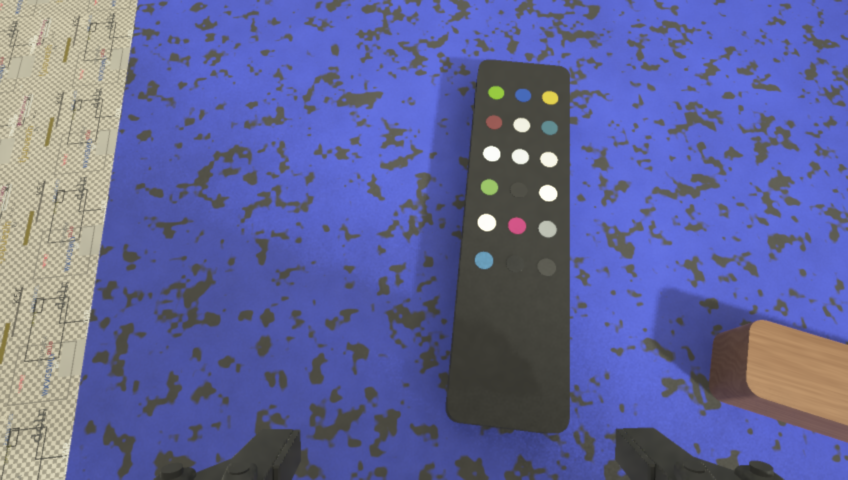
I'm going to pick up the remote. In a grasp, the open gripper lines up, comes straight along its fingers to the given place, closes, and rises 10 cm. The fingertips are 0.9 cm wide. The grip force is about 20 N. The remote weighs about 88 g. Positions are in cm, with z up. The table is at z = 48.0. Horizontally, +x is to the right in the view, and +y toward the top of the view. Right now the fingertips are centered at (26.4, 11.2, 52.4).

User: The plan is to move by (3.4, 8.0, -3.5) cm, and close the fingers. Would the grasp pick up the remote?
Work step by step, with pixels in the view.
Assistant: Open fingertips: (423, 231) and (636, 231)
Their height above the table: 0.9 cm
Way in: clear.
The fingers overlap it by 1.1 cm from their tips.
Width at the pads: 4.2 cm
Once gripped, the pads press on it about 5° from head-on.
Weight: about 88 g
Center of mass: (513, 225)
The pads can hold that.
Answer: Yes
